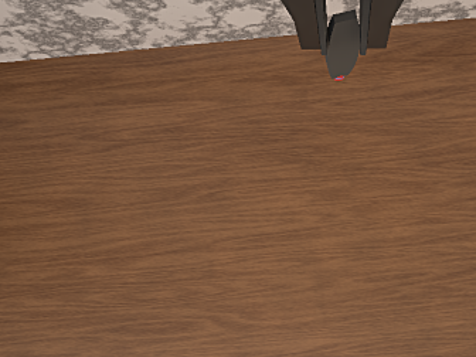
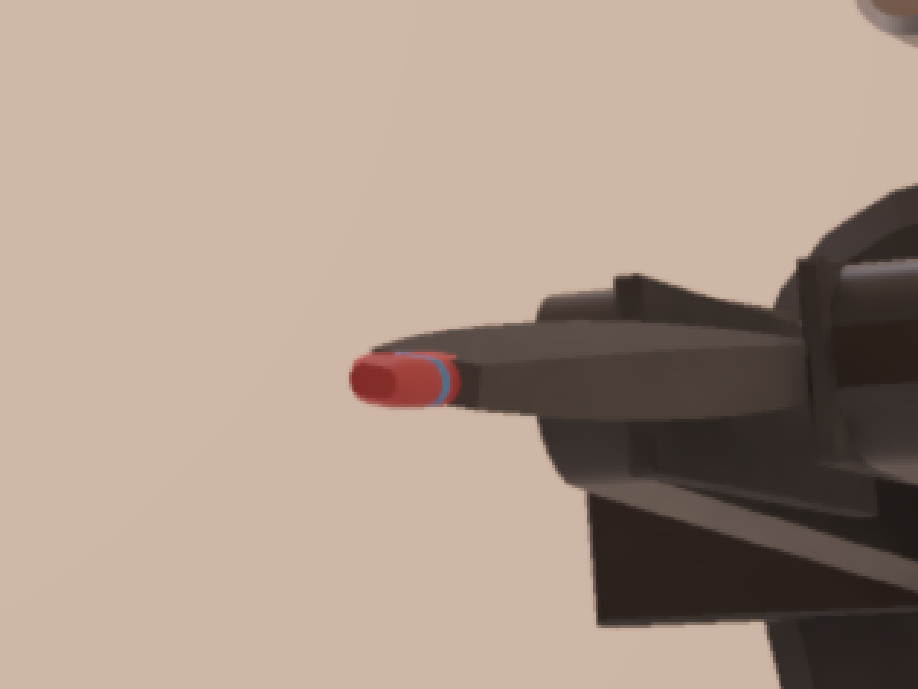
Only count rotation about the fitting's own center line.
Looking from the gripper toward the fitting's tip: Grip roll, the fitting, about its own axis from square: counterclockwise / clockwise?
counterclockwise
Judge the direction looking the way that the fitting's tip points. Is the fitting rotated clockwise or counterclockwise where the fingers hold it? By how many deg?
counterclockwise, 13°
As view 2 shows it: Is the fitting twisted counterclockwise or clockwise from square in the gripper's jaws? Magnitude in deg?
clockwise, 13°
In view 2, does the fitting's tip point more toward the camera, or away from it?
toward
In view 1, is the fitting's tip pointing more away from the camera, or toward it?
away
